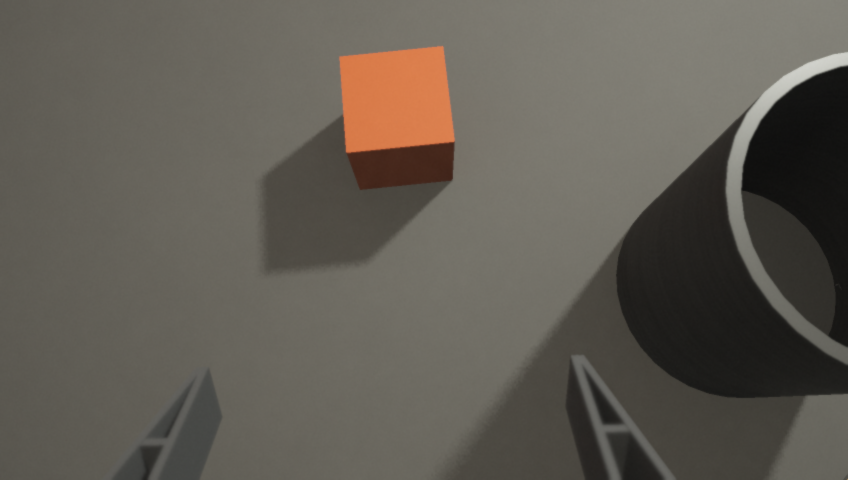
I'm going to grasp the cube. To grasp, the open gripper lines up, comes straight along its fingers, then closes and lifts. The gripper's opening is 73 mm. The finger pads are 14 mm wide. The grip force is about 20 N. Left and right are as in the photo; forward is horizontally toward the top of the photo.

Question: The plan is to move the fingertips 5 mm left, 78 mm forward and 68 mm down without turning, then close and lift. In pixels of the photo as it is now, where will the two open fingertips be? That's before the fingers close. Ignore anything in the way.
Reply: [289, 166] and [499, 159]

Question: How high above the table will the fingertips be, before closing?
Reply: 37 mm

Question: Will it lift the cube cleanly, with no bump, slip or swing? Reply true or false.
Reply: false

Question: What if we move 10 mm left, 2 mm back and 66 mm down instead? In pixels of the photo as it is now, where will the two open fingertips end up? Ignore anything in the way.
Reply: [257, 404] and [493, 397]

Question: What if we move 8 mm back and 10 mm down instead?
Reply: [227, 432] and [561, 422]

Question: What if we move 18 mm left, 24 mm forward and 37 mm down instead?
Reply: [203, 306] and [468, 297]

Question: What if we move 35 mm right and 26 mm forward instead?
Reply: [383, 269] and [721, 257]

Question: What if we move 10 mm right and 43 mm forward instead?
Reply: [275, 197] and [600, 185]

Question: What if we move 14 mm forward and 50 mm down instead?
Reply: [279, 348] and [530, 340]

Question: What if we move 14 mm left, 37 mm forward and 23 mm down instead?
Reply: [208, 247] and [488, 238]

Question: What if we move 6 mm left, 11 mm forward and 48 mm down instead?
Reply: [257, 358] and [511, 350]
